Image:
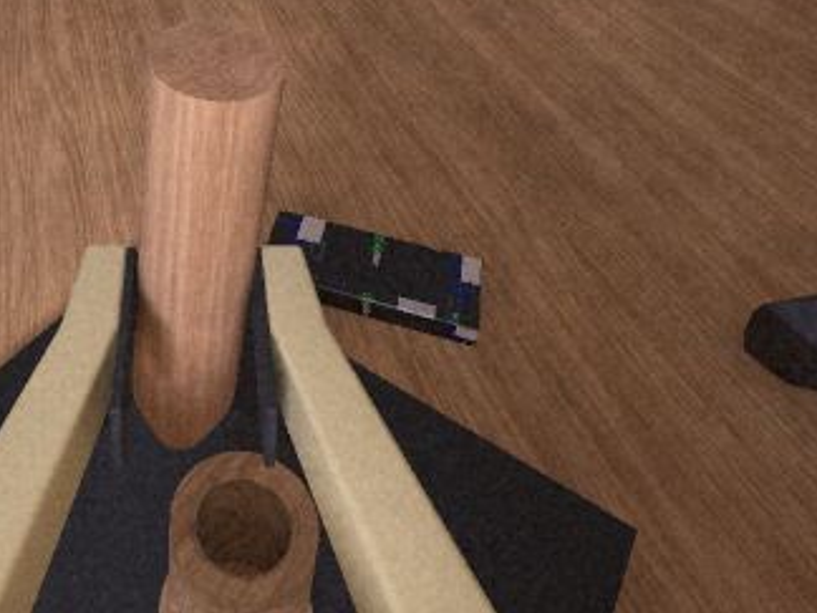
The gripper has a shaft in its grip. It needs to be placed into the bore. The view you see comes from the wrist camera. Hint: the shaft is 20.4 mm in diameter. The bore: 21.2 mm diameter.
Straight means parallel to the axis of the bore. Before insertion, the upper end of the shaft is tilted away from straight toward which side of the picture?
Right

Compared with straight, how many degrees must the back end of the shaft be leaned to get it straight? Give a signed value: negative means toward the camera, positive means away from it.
+5°

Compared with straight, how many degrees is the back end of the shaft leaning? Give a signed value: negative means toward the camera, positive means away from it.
-5°

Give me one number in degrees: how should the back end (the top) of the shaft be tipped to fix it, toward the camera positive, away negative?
-5°

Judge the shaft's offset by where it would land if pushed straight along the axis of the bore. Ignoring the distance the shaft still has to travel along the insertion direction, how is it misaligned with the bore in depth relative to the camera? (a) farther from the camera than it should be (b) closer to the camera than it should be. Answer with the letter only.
a

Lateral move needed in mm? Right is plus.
14.9 mm

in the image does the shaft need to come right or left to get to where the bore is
right

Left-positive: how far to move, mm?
-14.9 mm
